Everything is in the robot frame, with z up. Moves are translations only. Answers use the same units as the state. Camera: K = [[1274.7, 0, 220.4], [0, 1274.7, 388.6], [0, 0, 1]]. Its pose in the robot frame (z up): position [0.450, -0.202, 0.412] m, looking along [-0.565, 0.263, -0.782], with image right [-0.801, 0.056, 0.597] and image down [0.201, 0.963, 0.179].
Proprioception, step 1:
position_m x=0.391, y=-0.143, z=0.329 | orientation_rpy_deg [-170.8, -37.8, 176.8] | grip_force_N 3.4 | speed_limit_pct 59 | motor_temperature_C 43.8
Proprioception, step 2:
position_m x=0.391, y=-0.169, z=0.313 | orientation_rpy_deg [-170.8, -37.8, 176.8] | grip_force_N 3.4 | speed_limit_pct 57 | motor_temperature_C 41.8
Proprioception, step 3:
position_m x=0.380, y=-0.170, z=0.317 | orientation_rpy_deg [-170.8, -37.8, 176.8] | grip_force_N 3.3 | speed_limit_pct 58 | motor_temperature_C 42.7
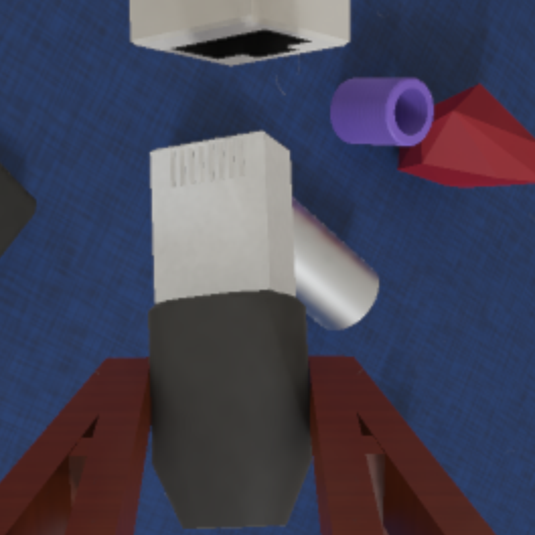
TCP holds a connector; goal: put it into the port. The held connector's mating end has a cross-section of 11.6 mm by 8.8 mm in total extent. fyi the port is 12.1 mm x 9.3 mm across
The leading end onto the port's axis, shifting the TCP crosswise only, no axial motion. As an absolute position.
x=0.378, y=-0.170, z=0.318
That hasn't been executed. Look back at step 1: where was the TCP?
x=0.391, y=-0.143, z=0.329
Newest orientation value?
[-170.8, -37.8, 176.8]
